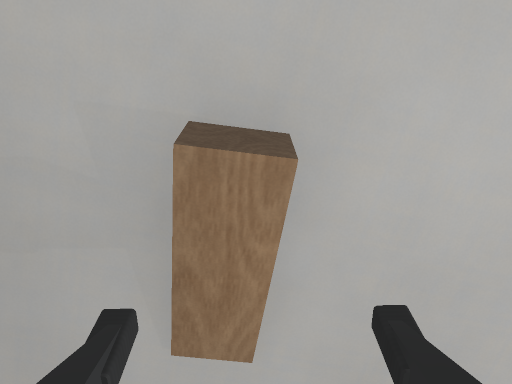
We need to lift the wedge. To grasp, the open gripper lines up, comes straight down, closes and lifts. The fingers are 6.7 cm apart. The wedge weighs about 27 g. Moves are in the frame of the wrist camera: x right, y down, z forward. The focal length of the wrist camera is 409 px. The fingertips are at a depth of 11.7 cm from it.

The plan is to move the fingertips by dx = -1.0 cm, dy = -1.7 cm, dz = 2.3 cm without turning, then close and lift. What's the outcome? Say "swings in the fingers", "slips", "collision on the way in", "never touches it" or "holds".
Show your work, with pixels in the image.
Open fingertips: [127, 248] and [322, 246]
Their height above the table: 0.5 cm
Way in: clear.
The fingers overlap it by 1.3 cm from their tips.
Width at the pads: 3.2 cm
Once gripped, the pads press on it about 10° from head-on.
Weight: about 27 g
Center of mass: [226, 235], 0.7 cm horizontally from the middle of where it's gripped
The pads can hold that.
Answer: holds
